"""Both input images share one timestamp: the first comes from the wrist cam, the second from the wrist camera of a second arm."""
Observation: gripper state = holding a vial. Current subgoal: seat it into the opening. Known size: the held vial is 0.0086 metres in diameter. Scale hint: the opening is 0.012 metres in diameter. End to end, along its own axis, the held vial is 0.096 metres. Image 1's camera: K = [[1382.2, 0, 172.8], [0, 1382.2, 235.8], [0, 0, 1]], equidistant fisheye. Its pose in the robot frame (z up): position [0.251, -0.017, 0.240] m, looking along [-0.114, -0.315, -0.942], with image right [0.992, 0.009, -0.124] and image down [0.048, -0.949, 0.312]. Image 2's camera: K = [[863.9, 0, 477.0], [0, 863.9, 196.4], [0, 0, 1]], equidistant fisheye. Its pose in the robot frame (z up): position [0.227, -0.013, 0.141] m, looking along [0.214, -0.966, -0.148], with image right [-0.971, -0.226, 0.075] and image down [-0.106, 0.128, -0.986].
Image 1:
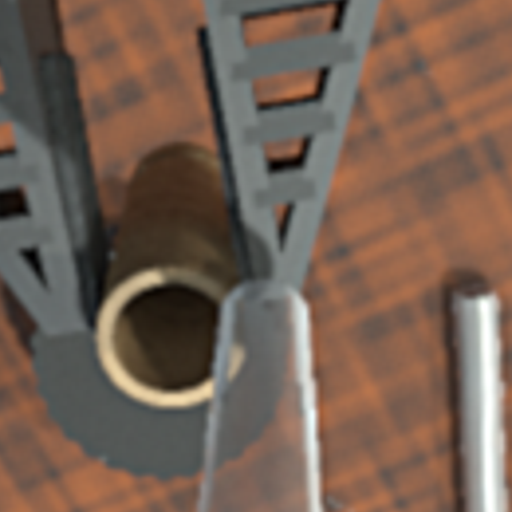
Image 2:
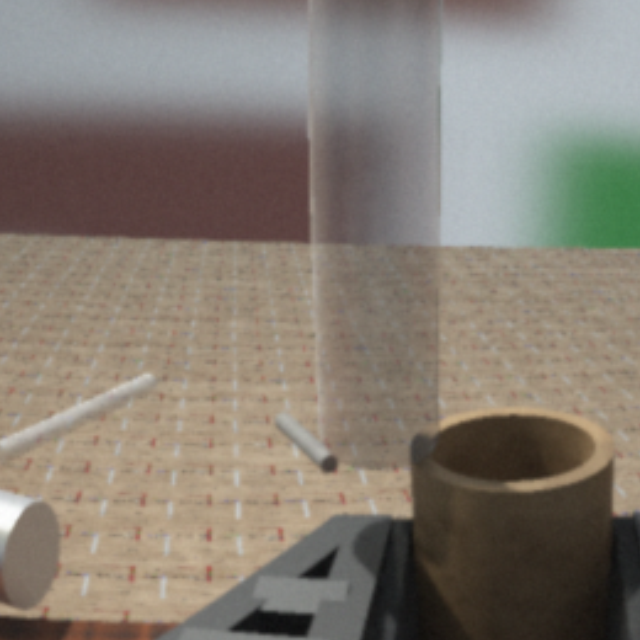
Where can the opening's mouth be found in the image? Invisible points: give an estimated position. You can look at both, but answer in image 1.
(171, 338)
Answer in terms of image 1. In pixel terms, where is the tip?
(264, 317)
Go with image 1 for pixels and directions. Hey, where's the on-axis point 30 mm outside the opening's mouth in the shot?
(160, 481)
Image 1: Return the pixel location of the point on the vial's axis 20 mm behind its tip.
(262, 396)
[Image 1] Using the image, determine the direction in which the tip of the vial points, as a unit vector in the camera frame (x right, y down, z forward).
[0.07, -0.28, 0.96]
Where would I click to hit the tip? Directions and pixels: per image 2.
(379, 444)
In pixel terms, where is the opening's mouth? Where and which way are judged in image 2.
(512, 445)
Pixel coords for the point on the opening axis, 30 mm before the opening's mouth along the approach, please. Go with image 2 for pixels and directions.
(505, 16)
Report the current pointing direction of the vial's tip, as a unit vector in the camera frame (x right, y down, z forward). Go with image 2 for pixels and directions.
[-0.01, 0.98, 0.17]
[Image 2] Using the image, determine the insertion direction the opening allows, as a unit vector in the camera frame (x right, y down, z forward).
[0.02, 0.99, 0.13]
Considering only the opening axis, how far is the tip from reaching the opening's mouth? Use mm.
0 mm
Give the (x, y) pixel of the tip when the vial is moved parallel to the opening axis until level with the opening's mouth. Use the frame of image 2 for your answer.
(380, 449)
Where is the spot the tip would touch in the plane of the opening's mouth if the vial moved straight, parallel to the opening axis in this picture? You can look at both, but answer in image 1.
(264, 316)
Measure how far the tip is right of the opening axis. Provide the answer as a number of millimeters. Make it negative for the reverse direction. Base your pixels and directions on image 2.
-9
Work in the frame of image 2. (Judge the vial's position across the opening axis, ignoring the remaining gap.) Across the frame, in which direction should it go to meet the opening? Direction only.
right
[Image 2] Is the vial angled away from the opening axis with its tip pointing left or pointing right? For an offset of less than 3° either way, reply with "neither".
neither
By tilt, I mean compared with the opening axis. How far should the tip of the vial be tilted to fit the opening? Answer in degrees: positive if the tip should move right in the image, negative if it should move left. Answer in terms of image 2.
+2°
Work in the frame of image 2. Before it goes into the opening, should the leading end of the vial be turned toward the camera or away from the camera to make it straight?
toward
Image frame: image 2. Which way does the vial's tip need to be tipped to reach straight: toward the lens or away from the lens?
Toward the lens, by 2°.
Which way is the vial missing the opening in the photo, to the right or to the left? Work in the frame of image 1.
It's missing it to the right.
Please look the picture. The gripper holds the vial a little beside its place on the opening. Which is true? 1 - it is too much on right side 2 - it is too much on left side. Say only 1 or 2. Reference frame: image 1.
1
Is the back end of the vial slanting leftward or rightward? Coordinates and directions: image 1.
It slants leftward.
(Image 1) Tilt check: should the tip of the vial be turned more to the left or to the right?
left
